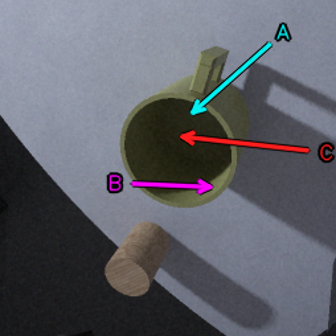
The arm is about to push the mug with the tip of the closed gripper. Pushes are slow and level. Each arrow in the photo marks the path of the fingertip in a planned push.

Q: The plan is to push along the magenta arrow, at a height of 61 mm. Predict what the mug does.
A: It slides, and turns counterclockwise by about 40° (seen from above).

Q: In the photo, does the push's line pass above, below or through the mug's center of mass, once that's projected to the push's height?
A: Below it

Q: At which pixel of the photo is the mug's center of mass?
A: (195, 125)

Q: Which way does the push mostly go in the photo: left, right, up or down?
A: right

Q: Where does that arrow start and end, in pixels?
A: From (133, 183) to (210, 187)
